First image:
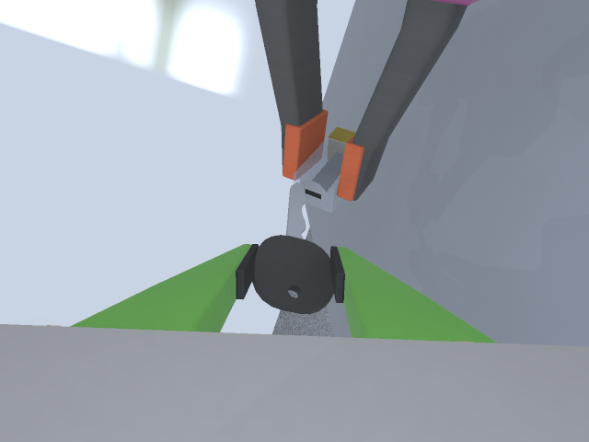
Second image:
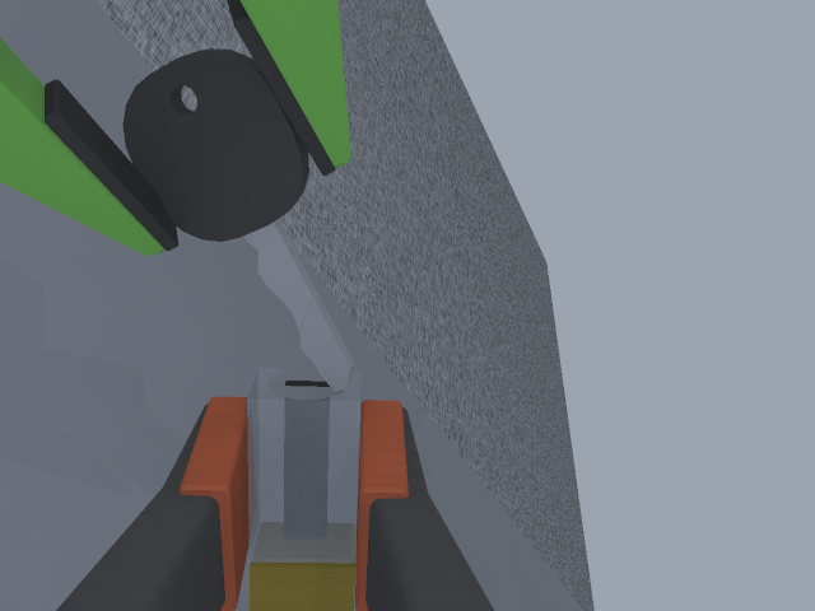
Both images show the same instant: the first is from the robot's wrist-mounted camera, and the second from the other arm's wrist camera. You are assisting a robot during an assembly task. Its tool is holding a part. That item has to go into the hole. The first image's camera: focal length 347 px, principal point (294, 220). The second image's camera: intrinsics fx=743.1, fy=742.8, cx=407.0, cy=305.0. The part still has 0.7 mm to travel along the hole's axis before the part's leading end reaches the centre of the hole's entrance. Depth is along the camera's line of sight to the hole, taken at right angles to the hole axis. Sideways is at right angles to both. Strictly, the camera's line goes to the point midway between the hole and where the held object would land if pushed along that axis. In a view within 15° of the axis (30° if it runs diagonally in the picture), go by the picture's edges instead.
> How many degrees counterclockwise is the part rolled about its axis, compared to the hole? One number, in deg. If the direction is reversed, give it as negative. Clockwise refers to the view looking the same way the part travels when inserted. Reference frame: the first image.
-18
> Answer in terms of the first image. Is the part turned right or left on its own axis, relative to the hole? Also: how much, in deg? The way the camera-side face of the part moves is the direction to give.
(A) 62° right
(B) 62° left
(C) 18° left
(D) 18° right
D
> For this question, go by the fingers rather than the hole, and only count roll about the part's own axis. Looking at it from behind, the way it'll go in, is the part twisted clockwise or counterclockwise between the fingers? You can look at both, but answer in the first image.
clockwise
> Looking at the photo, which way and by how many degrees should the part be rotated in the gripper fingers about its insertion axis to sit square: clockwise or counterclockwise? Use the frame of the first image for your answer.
counterclockwise, 18°
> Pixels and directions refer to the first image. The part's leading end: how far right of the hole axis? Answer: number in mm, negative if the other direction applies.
-6.3
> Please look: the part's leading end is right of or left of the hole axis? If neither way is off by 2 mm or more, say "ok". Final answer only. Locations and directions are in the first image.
left
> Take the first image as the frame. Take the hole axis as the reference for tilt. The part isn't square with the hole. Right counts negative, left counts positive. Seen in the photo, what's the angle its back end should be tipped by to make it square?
24°
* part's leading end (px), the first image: (299, 184)
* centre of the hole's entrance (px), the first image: (312, 193)
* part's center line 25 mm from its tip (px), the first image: (296, 233)
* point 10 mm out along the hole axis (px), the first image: (300, 209)
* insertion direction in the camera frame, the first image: [0.50, -0.63, 0.59]
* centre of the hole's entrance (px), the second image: (307, 383)
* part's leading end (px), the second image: (342, 387)
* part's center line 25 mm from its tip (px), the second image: (267, 246)
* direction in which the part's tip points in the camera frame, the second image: [0.42, 0.86, 0.28]
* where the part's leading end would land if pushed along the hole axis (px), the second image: (342, 391)
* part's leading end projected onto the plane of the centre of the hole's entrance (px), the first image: (300, 183)
